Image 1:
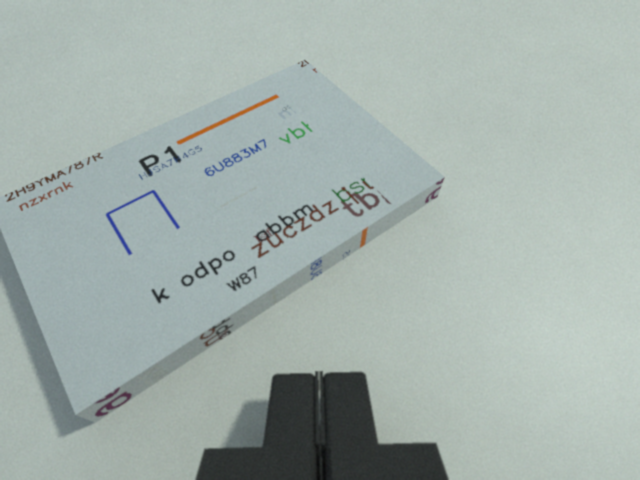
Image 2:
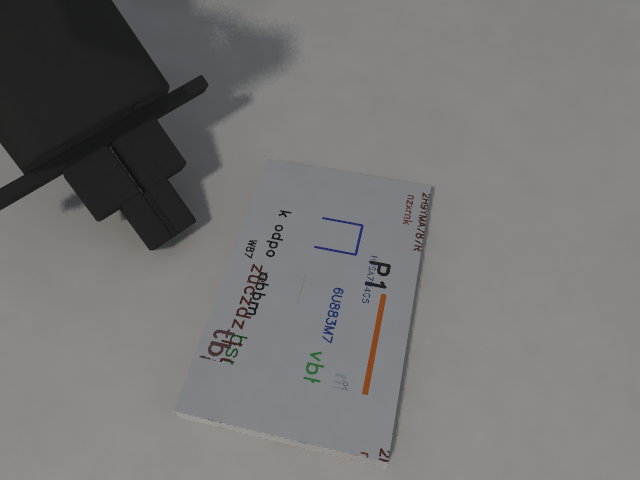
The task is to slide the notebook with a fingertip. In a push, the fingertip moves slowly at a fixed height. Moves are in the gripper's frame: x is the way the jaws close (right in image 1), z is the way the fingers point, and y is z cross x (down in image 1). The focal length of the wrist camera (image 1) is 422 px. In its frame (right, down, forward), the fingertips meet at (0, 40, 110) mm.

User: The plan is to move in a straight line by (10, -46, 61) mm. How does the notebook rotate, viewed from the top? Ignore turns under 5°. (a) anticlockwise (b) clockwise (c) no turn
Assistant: a

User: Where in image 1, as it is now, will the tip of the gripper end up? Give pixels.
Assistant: (341, 171)

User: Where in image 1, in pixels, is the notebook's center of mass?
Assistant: (224, 199)
